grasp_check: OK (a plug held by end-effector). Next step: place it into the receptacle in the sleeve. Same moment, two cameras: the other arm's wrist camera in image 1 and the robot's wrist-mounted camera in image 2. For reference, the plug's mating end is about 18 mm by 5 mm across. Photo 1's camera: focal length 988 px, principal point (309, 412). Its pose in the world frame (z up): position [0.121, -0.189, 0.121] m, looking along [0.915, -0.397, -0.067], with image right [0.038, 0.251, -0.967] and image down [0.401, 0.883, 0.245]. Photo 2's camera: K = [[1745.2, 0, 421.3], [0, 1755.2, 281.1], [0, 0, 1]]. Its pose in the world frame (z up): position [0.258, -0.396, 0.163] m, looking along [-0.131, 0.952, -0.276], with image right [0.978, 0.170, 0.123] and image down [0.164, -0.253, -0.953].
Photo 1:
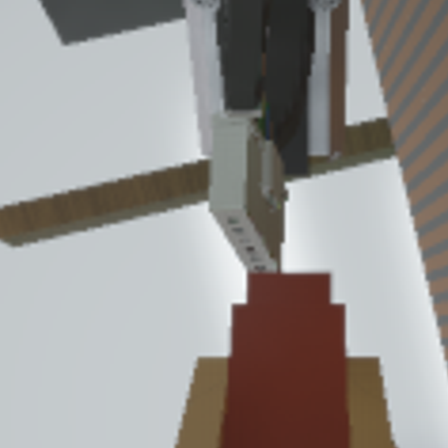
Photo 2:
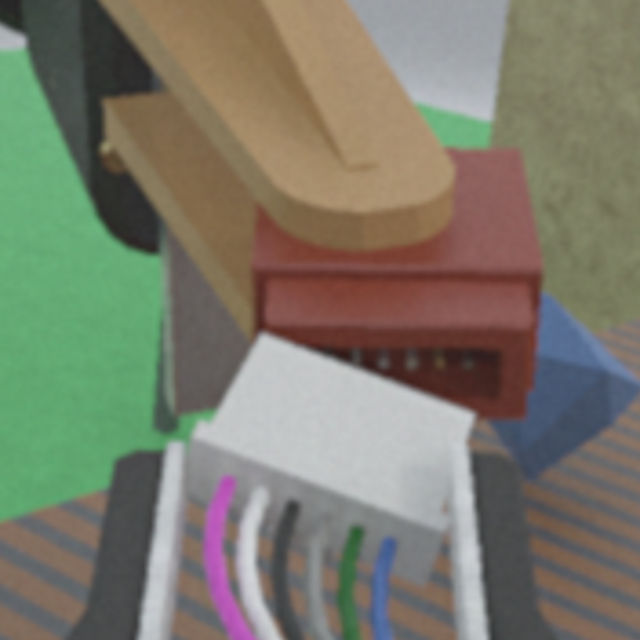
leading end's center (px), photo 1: (247, 245)
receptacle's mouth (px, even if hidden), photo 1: (291, 331)
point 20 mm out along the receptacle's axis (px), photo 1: (292, 228)
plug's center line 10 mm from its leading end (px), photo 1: (250, 184)
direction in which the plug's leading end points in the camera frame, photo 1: [-0.01, 0.92, -0.38]
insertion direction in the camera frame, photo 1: [0.00, 0.80, -0.60]
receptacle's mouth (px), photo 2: (398, 373)
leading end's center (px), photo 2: (360, 396)
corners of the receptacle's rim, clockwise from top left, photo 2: (294, 346), (504, 348), (500, 399), (293, 397)
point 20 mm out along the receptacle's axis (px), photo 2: (405, 513)
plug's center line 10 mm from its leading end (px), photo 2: (328, 469)
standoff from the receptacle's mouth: 12.8 mm
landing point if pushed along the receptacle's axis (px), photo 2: (359, 313)
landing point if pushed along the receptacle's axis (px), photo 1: (243, 313)
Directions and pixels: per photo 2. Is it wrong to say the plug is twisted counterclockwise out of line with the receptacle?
Yes
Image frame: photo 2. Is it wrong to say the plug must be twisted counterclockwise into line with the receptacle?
No
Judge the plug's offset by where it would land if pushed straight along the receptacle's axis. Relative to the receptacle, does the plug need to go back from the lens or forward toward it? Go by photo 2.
Back from the lens, 6.3 mm.
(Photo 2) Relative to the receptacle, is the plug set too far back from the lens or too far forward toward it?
Too far forward toward the lens, 6.3 mm.
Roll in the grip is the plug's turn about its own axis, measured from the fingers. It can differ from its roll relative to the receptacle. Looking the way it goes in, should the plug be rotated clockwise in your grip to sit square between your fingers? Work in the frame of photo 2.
No
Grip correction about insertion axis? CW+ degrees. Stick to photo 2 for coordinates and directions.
-14°
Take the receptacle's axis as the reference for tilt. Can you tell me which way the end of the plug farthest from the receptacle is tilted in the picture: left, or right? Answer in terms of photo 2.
Left
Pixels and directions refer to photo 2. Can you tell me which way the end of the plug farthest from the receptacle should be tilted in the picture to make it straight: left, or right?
Right
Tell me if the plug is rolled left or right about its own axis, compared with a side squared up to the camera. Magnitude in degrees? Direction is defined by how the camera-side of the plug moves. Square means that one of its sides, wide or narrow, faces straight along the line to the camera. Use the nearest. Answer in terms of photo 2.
4° left
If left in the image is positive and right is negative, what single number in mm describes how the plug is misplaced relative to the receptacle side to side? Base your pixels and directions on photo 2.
+3.2 mm
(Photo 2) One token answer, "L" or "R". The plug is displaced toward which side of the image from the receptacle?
L
